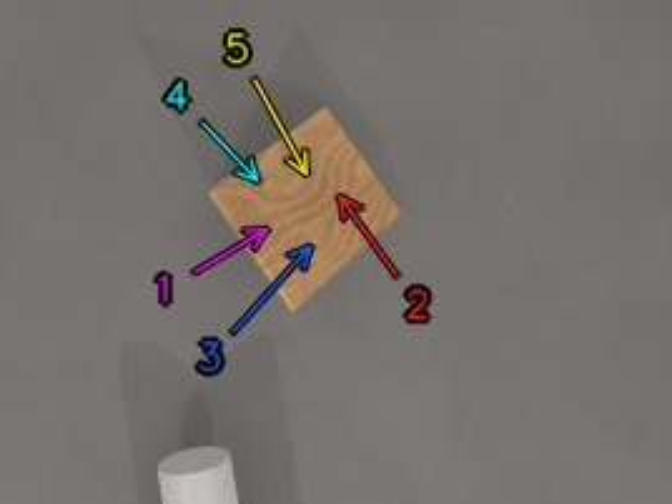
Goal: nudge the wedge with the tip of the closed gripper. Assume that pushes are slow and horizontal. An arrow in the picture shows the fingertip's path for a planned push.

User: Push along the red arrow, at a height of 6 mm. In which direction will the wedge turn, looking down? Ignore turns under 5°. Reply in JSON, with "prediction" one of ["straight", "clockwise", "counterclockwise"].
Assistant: {"prediction": "counterclockwise"}
